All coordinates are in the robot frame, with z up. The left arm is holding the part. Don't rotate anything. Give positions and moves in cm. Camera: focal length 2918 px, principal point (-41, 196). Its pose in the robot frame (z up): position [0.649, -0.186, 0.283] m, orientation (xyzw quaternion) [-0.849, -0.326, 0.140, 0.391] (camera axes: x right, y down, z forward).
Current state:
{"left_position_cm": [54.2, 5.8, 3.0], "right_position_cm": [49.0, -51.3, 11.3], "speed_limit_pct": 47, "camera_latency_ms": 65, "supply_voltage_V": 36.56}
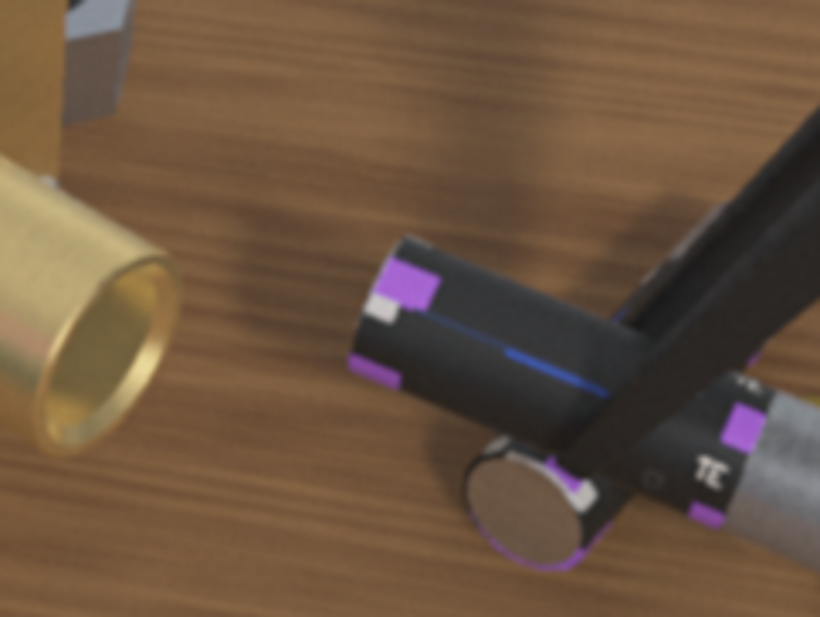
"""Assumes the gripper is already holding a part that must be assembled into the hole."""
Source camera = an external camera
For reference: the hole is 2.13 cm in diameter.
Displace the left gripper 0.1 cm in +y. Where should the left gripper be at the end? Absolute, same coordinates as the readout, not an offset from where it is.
[54.2, 5.9, 3.0]
